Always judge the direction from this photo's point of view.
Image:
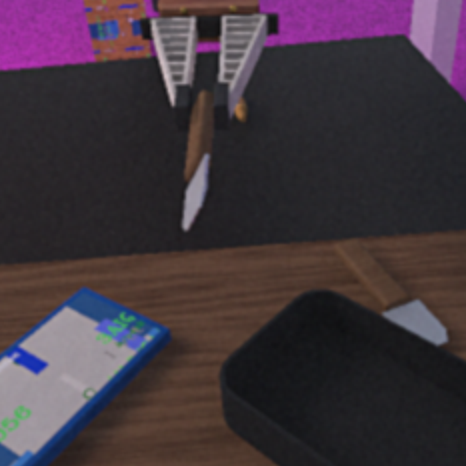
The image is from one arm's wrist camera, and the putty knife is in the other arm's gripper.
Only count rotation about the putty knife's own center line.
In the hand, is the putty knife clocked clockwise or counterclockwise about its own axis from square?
Clockwise
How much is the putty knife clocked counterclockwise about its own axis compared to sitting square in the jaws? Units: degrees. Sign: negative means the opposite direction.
-27
